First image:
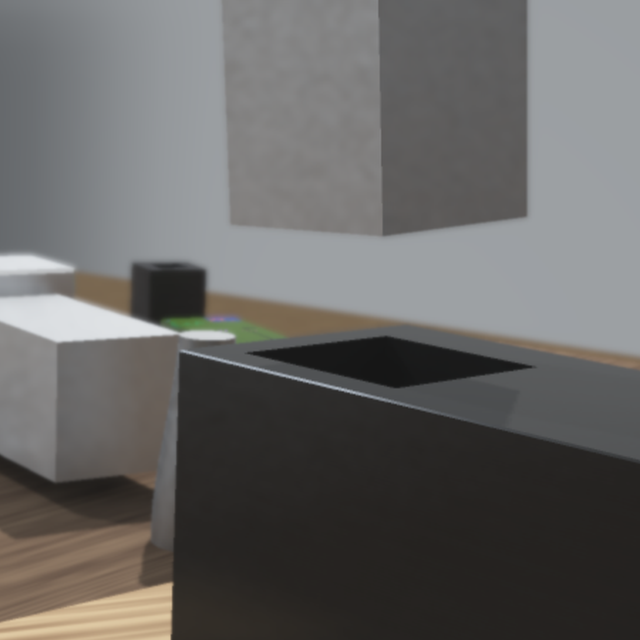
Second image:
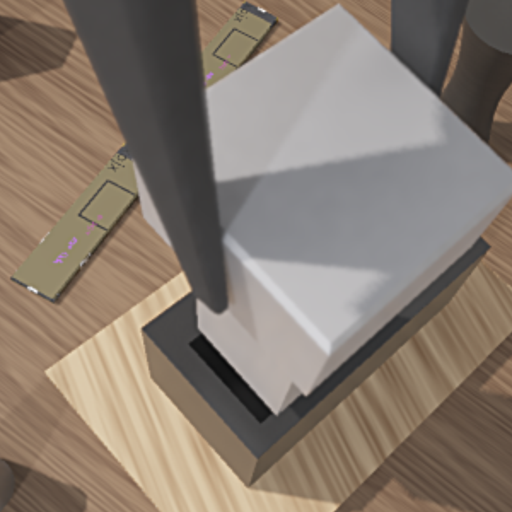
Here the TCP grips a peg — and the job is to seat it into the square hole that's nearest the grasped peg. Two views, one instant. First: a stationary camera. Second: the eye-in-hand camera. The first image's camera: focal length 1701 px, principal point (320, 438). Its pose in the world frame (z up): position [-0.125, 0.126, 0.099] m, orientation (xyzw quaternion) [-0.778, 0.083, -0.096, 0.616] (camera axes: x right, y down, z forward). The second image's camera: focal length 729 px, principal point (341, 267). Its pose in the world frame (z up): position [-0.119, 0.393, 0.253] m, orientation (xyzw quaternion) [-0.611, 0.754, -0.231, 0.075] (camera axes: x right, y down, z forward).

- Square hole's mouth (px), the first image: (390, 359)
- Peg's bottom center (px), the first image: (378, 221)
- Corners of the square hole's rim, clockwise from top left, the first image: (243, 352), (386, 335), (537, 367), (395, 388)
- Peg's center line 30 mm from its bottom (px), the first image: (374, 6)
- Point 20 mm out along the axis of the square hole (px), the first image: (398, 224)
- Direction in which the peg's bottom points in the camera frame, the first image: [0.03, 0.98, 0.22]
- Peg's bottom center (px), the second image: (281, 333)
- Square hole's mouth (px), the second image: (265, 349)
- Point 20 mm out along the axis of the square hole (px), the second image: (270, 323)
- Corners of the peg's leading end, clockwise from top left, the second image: (198, 327), (285, 258), (361, 339), (276, 415)
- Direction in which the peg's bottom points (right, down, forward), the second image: [-0.16, 0.37, 0.91]
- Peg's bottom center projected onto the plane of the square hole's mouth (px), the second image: (274, 359)
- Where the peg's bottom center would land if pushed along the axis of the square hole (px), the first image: (371, 362)
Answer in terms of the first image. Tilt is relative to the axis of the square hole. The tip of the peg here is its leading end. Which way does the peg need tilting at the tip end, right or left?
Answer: Left
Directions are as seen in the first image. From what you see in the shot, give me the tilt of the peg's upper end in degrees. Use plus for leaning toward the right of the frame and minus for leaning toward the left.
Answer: -4.3°
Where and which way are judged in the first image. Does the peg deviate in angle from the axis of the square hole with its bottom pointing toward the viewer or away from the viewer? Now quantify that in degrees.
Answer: 0.0°
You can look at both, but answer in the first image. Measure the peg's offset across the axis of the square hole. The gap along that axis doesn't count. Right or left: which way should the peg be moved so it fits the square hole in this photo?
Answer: right
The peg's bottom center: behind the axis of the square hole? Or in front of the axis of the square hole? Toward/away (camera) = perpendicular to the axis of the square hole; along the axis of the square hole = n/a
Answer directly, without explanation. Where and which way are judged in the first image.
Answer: In front
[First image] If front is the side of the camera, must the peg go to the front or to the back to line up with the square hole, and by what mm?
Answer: To the back, 3 mm.
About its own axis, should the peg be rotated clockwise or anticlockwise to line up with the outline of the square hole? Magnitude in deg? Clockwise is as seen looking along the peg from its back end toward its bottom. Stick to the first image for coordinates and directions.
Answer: 0.0°
